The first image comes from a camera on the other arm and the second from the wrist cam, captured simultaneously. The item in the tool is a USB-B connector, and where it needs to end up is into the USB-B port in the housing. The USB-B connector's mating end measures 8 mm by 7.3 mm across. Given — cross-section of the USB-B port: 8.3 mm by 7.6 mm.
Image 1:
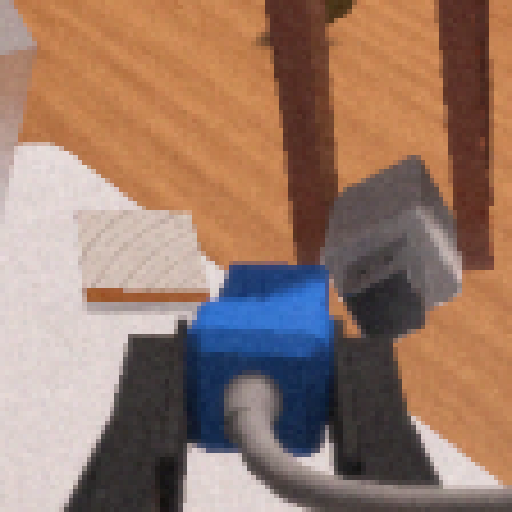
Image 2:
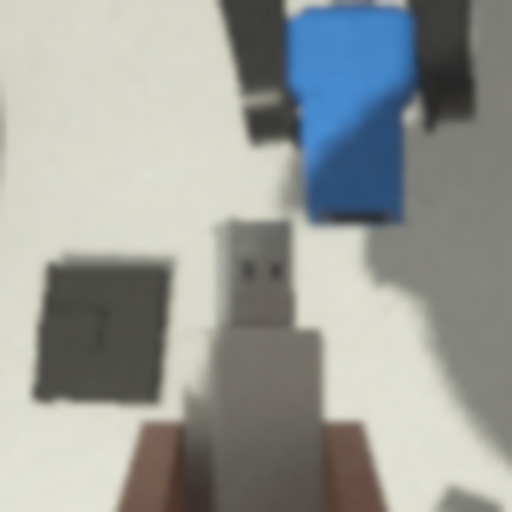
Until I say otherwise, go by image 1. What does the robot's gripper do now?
Swing the USB-B connector's tail end 2.6° nearer to the camera, pivoting on its leading end. Roll it 29.6° anticlockwise, as seen from its tail end. Move the USB-B connector 12.0 mm to the left and 2.0 mm further from the camera. Then push it straight in.
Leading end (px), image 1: (388, 310)
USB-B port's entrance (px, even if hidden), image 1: (278, 307)
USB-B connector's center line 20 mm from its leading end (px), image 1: (392, 254)
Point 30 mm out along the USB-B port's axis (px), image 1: (302, 219)
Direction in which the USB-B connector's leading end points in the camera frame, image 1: [-0.10, 0.25, -0.96]
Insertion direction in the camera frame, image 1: [-0.11, 0.29, -0.95]
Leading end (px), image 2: (248, 223)
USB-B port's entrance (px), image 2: (356, 218)
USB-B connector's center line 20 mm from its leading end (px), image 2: (251, 400)
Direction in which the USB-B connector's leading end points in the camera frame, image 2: [-0.02, -1.00, -0.02]
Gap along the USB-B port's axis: 0.3 mm
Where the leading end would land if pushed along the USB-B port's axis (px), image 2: (248, 220)
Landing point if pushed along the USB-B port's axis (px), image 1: (388, 311)
